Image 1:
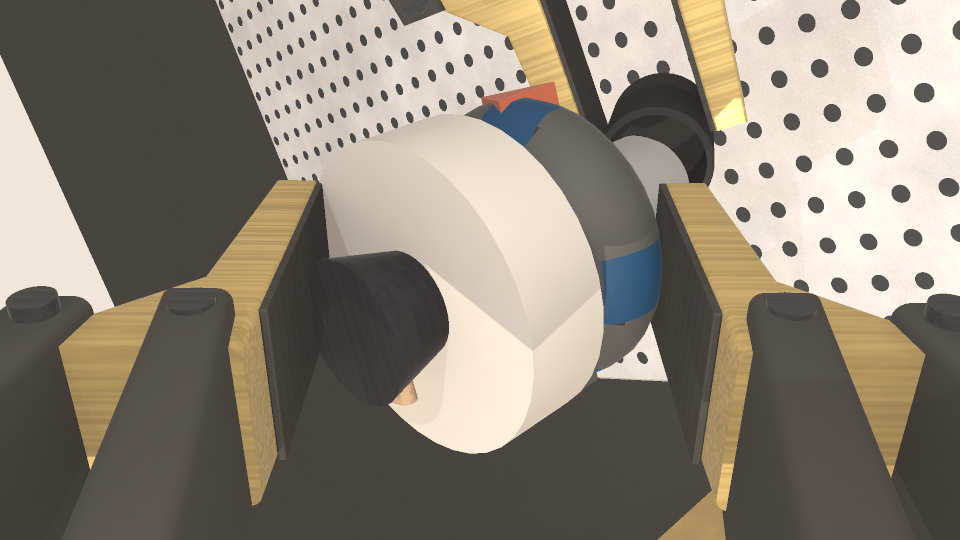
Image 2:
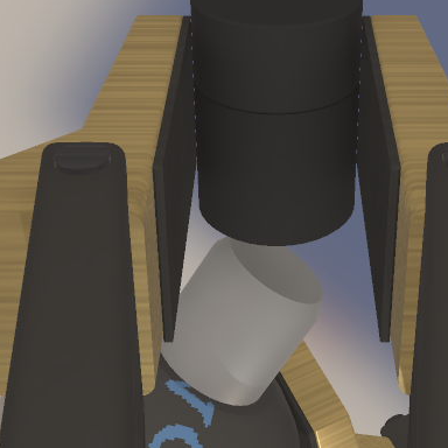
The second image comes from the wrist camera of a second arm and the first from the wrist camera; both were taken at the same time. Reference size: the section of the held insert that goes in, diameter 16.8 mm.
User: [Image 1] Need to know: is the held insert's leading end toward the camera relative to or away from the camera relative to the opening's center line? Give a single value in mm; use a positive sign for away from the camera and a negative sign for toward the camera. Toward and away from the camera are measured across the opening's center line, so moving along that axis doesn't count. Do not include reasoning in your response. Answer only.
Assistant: 0

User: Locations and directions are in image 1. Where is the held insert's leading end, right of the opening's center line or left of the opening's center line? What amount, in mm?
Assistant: 0 mm

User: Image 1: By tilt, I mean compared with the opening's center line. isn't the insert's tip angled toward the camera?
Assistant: yes

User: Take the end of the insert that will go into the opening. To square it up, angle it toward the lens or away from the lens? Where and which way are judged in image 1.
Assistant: Away from the lens

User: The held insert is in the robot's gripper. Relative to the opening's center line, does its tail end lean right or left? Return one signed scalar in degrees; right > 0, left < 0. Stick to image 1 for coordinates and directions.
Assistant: -32
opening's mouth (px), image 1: [654, 164]
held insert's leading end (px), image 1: [651, 182]
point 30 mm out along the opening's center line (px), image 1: [643, 228]
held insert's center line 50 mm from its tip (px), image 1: [412, 302]
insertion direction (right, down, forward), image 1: [0.22, -0.40, 0.89]
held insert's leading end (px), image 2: [276, 266]
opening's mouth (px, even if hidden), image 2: [276, 203]
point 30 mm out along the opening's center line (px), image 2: [276, 384]
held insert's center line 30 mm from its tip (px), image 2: [160, 428]
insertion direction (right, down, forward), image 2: [0.00, -0.88, -0.48]
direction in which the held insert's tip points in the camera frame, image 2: [0.54, -0.79, -0.30]
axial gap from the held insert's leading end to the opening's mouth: 10 mm
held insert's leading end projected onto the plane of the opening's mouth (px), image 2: [276, 203]
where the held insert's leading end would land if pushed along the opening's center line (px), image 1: [655, 164]

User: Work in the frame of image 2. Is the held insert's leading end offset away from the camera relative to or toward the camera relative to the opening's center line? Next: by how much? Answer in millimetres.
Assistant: 0 mm
